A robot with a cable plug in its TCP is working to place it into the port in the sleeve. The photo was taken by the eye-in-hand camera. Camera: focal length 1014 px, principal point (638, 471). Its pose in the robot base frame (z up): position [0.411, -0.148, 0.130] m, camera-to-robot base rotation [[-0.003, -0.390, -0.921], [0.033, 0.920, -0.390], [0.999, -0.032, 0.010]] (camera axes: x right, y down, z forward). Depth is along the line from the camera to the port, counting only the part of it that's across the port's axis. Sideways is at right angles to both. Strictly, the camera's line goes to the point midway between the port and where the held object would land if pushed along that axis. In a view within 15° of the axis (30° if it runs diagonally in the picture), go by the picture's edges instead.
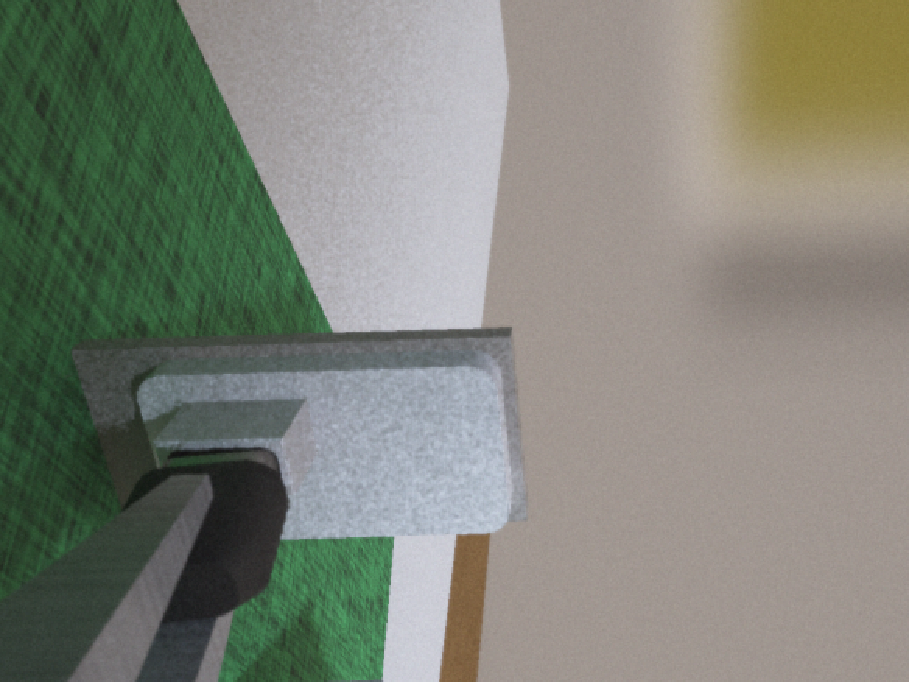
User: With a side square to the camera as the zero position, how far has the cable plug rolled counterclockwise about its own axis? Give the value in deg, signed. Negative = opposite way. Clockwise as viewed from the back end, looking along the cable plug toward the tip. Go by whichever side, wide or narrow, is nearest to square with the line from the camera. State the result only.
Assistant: 29
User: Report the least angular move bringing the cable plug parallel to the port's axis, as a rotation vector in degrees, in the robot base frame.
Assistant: [-6, 5, -1]
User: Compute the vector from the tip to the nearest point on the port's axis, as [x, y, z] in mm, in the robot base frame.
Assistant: [0.0, 0.0, 0.0]
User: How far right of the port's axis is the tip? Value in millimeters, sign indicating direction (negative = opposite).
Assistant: 0
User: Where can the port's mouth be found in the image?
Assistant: (224, 469)
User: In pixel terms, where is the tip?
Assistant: (222, 473)
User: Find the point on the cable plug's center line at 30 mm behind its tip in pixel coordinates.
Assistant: (182, 577)
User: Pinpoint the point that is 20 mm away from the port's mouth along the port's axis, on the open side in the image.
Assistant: (182, 533)
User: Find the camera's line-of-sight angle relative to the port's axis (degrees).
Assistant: 36 degrees
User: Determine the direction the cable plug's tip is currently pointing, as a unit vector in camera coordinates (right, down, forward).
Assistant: [-0.16, -0.50, 0.85]
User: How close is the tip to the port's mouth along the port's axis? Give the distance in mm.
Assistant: 1 mm
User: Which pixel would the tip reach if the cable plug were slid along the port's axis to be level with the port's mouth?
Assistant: (225, 469)
